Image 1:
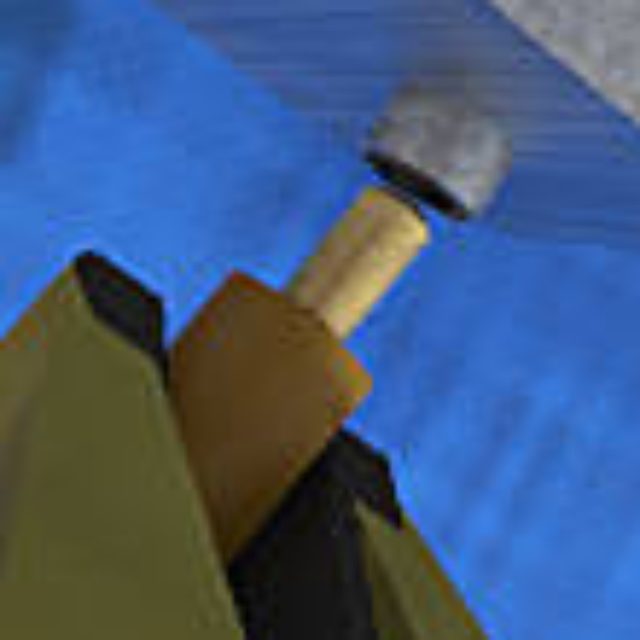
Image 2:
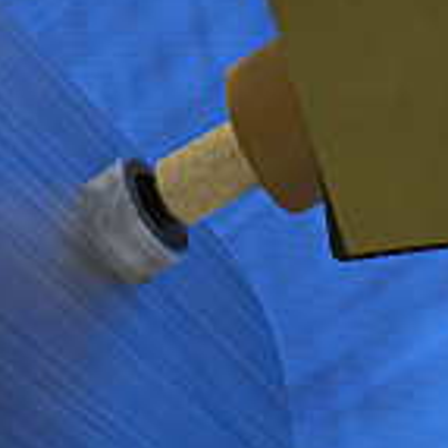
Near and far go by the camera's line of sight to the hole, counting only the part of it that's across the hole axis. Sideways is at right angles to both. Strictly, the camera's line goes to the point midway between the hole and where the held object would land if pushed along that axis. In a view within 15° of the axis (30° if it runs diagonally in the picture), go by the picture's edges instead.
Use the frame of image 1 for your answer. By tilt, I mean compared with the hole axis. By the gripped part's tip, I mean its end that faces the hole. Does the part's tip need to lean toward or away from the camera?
It needs to lean toward the camera.
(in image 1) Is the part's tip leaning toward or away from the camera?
It's leaning away from the camera.
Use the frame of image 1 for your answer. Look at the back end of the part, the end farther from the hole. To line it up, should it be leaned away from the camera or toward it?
Away
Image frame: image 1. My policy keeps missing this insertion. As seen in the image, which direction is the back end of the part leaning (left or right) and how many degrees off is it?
Left, 7 degrees
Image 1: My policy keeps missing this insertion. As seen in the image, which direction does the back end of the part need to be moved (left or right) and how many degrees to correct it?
Right, 7 degrees
